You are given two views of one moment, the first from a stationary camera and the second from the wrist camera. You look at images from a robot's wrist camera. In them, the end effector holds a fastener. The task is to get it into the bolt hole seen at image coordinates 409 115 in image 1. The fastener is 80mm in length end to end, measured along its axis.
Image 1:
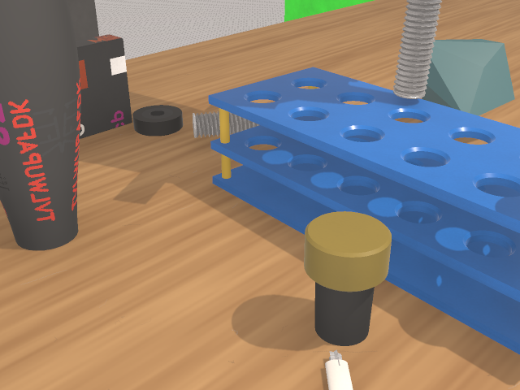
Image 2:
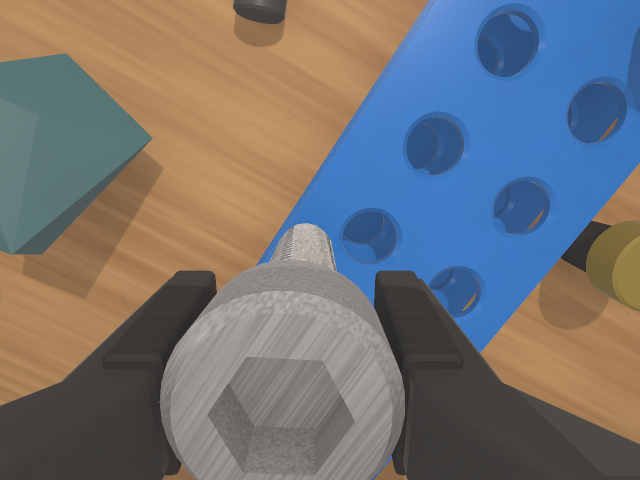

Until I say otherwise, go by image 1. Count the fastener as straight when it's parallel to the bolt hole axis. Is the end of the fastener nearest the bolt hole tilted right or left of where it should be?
left
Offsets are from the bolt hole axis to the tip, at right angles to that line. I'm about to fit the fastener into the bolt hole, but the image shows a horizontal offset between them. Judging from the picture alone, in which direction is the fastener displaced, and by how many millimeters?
Left, 1.3 mm.
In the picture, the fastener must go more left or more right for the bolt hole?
More right
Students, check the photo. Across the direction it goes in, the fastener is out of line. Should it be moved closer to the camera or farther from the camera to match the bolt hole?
Closer
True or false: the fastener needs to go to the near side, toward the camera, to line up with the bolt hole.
True
